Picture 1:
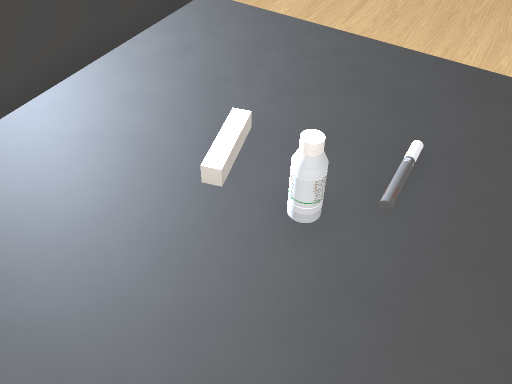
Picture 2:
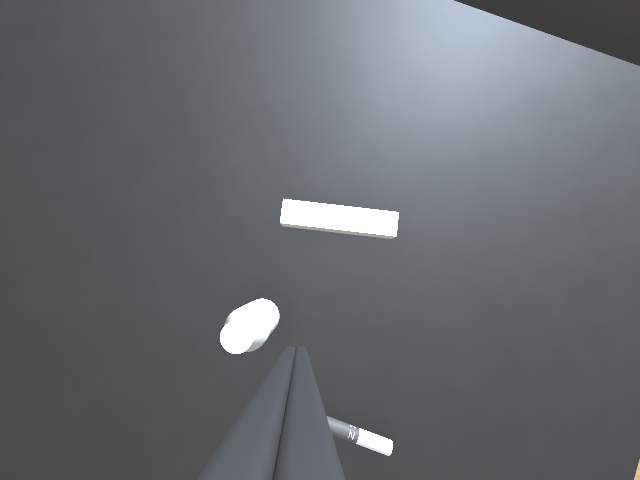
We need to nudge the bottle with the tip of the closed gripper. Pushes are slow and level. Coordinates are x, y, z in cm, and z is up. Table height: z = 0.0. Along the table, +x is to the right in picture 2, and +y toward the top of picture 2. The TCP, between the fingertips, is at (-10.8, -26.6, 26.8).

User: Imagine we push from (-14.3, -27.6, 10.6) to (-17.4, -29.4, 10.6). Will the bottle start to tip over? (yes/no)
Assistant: yes
